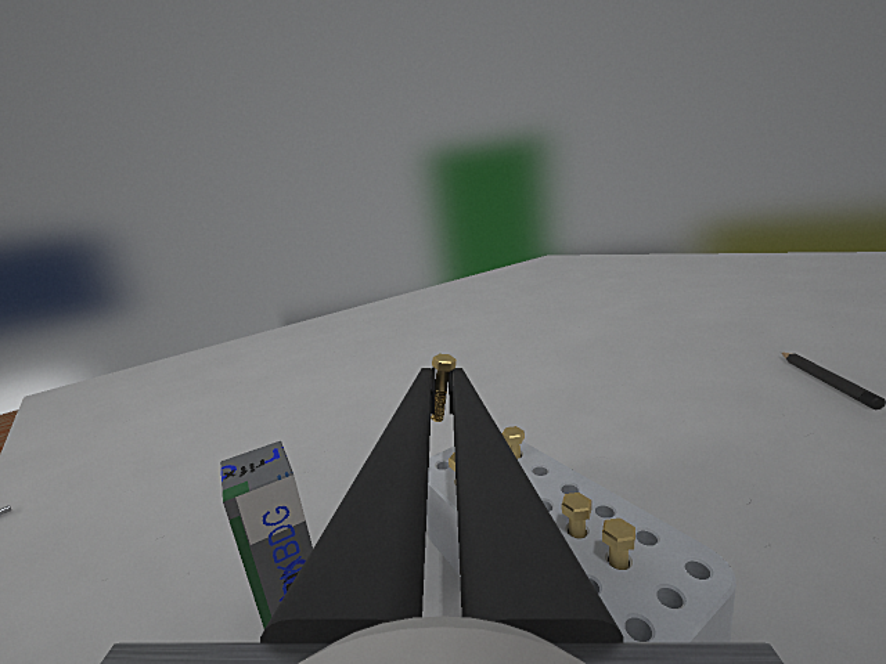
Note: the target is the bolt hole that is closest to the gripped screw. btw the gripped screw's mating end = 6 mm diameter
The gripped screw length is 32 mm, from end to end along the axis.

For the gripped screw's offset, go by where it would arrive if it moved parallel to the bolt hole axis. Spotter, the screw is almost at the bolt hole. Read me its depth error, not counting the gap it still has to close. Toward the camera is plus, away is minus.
-3 mm
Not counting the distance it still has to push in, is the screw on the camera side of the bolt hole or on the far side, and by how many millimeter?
On the far side, 3 mm.
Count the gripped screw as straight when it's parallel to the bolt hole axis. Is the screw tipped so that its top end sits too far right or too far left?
right
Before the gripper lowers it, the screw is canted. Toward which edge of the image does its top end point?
Right
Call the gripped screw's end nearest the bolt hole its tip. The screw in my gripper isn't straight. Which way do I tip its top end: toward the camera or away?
Away from the camera.
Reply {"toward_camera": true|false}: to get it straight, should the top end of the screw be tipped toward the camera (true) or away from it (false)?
{"toward_camera": false}
